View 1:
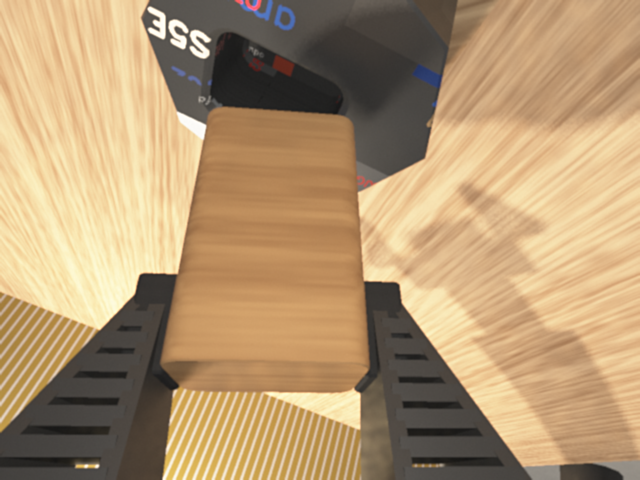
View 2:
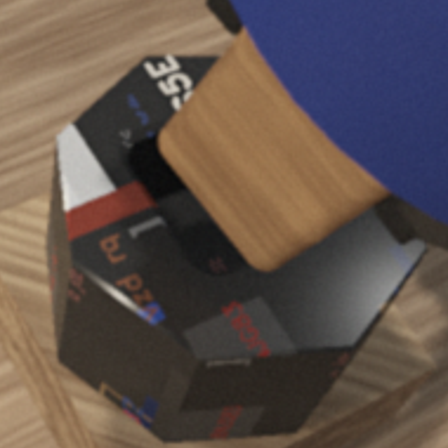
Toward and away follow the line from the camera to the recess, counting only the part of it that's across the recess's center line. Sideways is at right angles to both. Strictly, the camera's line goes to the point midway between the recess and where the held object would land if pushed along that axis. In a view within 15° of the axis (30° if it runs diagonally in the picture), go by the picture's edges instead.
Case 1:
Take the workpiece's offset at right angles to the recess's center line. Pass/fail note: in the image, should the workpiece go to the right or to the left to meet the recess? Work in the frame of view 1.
To the left

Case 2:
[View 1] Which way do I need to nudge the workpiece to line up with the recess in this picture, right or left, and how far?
Left, 9 mm

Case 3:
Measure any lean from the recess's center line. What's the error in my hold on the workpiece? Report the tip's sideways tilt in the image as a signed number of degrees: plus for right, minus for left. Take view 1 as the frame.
-16.8°

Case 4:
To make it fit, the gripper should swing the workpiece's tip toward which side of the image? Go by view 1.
Right

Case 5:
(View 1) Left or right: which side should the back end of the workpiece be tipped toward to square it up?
Left

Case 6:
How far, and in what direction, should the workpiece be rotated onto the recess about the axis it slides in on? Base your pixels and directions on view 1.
13.6 degrees clockwise
